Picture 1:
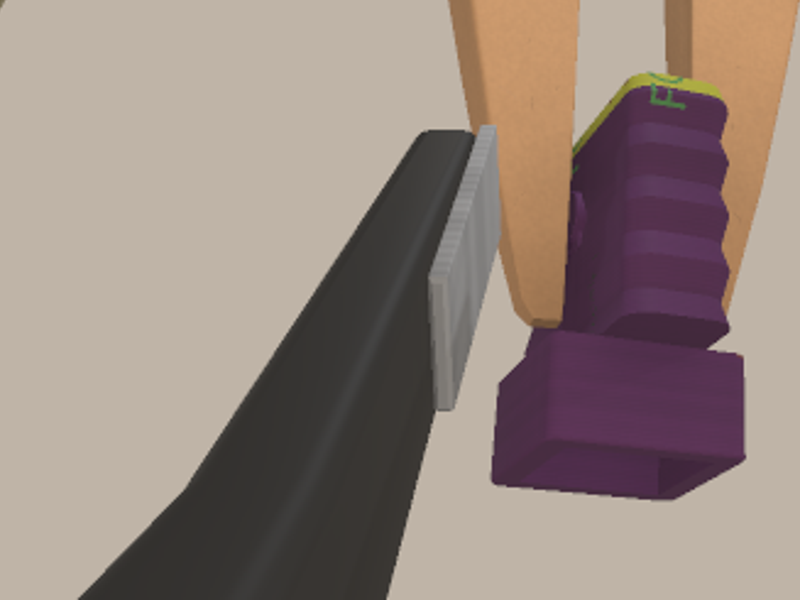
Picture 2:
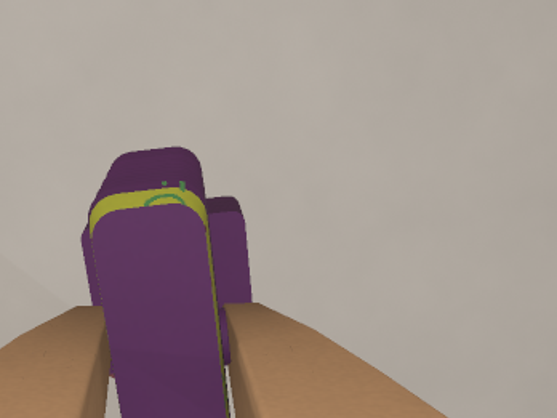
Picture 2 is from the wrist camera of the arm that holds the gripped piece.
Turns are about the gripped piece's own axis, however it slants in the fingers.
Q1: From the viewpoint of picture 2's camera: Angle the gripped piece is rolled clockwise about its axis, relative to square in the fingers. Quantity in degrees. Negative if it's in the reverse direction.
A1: -6

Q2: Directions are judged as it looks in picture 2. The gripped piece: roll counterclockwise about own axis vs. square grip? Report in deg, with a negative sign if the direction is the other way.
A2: 6

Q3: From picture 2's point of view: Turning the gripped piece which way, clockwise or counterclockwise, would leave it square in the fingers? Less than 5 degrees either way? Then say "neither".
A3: Clockwise

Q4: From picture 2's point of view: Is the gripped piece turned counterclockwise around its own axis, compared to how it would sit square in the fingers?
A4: Yes
